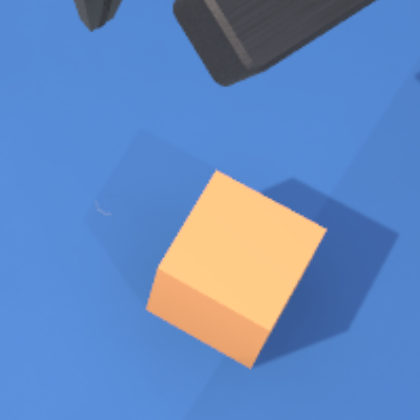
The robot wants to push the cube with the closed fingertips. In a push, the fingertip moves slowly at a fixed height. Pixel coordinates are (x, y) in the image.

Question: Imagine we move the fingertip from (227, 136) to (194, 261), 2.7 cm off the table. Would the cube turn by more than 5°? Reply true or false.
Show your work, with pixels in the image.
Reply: In the image, it goes mostly down.
The center of mass is at (233, 270). Projected to the push's height, it's at (235, 266).
The push's line passes left of the center of mass.
Pushing down, left of the center of mass, turns it counterclockwise.
Answer: true
